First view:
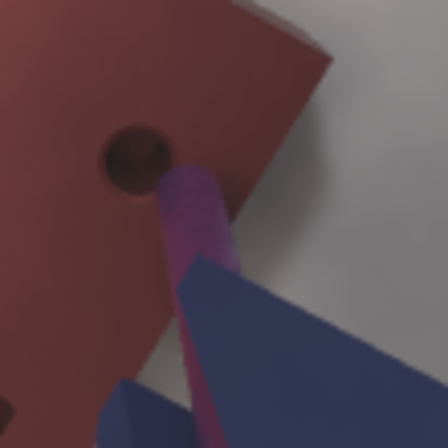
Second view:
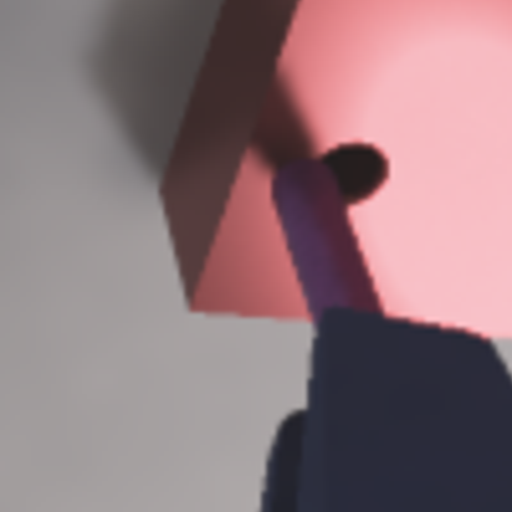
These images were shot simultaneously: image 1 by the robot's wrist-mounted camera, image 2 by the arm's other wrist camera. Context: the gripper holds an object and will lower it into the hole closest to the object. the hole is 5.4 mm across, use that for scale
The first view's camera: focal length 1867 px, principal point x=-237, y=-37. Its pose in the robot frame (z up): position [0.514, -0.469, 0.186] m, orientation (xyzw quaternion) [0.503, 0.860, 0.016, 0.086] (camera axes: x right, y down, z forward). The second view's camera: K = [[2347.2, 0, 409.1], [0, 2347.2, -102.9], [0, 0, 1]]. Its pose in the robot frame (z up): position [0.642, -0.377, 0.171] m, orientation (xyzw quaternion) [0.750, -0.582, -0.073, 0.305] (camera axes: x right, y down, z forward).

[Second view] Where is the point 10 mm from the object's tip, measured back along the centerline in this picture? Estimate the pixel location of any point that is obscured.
x=328, y=260
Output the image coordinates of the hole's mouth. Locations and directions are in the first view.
x=139, y=164
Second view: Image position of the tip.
x=303, y=187
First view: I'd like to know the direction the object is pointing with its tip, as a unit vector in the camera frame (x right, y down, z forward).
[0.14, -0.25, 0.96]
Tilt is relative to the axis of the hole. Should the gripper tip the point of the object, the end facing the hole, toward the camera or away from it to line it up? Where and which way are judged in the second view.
Toward the camera
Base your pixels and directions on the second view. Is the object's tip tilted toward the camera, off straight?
No.
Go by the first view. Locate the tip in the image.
x=188, y=195
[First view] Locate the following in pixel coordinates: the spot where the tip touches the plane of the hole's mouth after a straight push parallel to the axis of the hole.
x=185, y=189
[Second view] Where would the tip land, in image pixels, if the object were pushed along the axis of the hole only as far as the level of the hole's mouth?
x=297, y=170
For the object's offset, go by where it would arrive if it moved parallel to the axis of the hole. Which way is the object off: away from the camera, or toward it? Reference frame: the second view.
toward
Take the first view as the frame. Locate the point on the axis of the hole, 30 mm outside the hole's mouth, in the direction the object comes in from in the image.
x=169, y=265
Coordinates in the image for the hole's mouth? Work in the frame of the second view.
x=349, y=174
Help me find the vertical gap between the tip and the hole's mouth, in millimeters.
2.0 mm
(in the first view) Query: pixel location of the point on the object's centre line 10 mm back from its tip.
x=198, y=244
